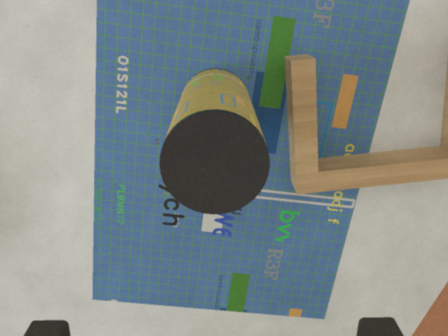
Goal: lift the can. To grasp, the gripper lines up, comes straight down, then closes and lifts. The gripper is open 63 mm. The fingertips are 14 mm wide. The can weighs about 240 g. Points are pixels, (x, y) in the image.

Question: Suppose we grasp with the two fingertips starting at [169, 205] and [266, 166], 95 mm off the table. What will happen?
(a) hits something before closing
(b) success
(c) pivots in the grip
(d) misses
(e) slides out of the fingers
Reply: e
